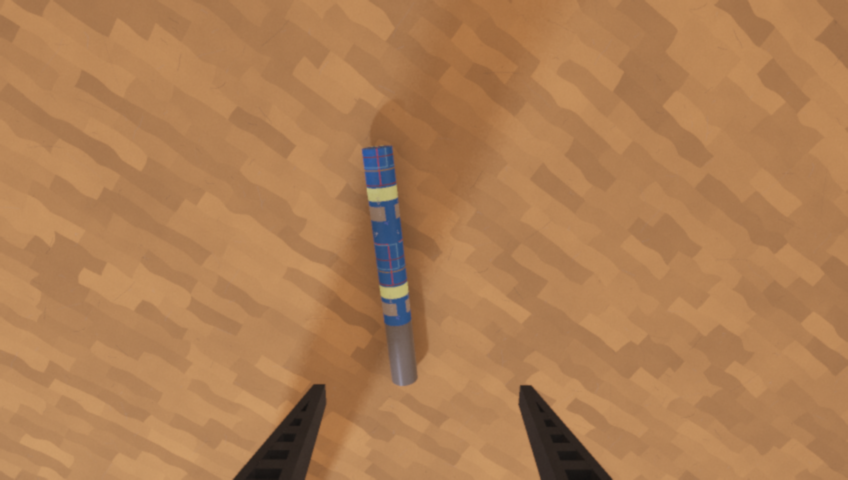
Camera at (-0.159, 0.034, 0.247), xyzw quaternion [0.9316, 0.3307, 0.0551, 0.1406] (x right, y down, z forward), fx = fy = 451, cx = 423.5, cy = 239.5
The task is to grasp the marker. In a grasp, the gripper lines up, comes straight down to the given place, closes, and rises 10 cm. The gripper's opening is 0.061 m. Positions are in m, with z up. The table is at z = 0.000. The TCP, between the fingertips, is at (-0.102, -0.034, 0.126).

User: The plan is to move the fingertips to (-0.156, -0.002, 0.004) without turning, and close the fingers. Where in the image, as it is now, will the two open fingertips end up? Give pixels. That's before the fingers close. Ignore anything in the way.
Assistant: (323, 157) and (437, 158)

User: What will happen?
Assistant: It's held firmly, and lifts cleanly.

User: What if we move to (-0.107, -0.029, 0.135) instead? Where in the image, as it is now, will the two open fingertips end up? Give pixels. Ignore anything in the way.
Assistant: (316, 394) and (525, 395)

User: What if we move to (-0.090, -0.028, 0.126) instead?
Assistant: (368, 403) and (560, 403)

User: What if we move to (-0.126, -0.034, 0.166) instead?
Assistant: (202, 450) and (479, 451)

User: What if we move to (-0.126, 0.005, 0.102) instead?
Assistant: (350, 233) and (532, 235)

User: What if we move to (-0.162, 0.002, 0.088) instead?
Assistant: (267, 167) and (441, 168)

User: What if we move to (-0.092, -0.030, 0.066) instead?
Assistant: (376, 316) and (513, 317)

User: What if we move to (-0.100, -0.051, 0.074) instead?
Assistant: (331, 348) and (472, 349)

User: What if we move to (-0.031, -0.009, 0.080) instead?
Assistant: (516, 378) and (657, 378)
